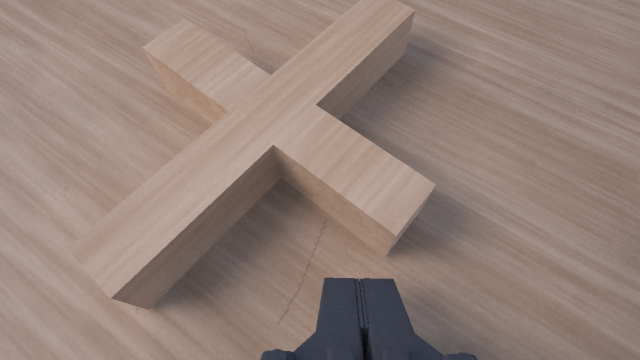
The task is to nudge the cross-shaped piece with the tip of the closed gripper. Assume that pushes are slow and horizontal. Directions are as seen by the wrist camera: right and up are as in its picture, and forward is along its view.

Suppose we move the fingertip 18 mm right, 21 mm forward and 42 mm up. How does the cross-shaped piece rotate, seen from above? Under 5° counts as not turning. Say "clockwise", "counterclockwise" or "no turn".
counterclockwise

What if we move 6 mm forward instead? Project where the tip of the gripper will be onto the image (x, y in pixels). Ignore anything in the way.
(355, 300)

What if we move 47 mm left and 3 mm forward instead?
(213, 303)
